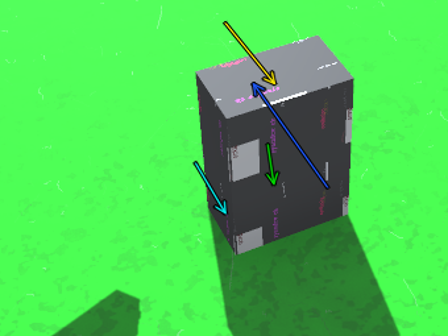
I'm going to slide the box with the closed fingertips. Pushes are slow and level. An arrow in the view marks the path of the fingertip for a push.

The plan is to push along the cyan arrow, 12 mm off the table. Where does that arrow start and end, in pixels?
From (195, 163) to (225, 213)

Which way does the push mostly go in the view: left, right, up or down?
down

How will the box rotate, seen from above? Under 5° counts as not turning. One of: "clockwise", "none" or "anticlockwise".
anticlockwise
